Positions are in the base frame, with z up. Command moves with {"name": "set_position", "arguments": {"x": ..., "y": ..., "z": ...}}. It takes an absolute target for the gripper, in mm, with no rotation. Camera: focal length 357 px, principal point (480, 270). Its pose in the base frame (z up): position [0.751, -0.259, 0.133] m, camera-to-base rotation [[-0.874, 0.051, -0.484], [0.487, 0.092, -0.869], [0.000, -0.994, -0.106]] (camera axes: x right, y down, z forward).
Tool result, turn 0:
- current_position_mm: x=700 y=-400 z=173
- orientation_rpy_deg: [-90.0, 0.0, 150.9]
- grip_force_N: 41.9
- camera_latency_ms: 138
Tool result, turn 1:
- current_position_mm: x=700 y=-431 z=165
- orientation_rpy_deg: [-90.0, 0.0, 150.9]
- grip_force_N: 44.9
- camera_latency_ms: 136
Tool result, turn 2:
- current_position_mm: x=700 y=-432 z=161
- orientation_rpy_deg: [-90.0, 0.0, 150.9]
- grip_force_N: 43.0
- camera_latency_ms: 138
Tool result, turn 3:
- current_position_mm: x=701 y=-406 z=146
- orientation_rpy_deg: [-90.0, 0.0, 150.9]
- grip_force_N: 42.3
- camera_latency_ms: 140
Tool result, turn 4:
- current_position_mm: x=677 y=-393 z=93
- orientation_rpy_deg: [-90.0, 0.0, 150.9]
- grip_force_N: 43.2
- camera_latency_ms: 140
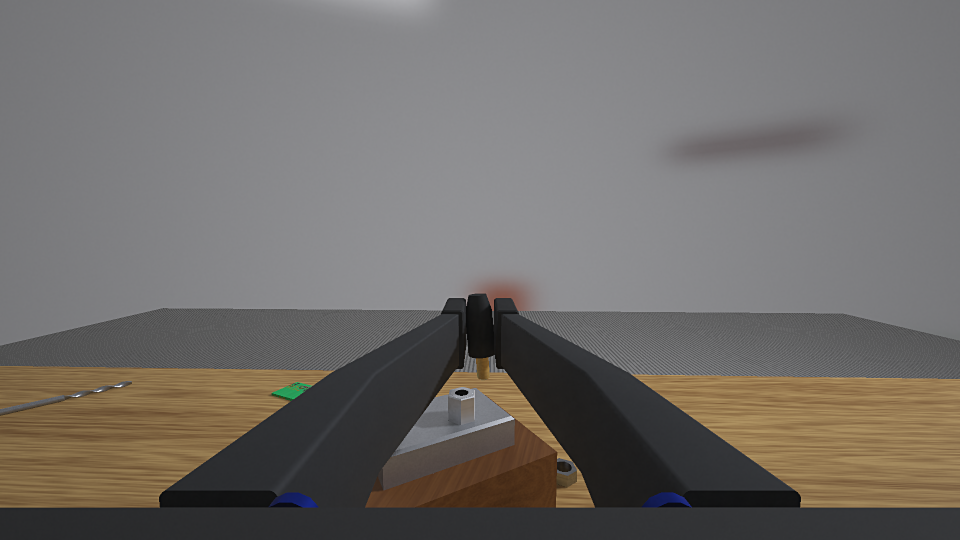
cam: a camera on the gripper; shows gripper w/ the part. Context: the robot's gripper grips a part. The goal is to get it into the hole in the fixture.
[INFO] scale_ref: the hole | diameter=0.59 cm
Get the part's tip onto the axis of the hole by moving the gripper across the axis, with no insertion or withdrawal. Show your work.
Now at x=677 y=-393 z=93
Move by x=9 y=-3 z=0
x: 677 + 9 = 686
y: -393 - 3 = -396
z: 93 + 0 = 93
Answer: {"name": "set_position", "arguments": {"x": 686, "y": -396, "z": 93}}
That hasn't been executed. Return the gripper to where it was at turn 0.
{"name": "set_position", "arguments": {"x": 700, "y": -400, "z": 173}}
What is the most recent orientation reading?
[-90.0, 0.0, 150.9]
